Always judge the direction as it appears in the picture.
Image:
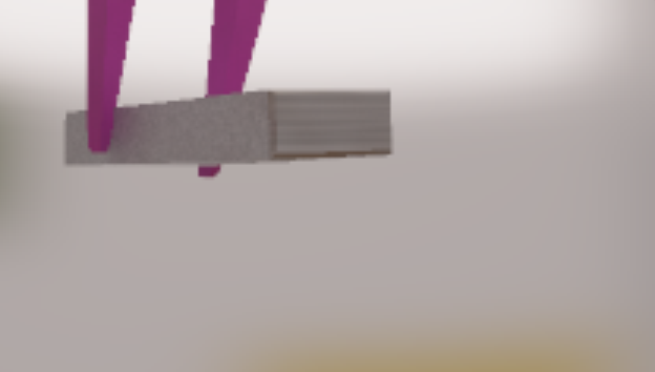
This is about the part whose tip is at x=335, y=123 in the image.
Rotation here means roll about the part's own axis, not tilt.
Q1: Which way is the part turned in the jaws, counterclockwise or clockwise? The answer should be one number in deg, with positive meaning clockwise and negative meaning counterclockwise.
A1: -10
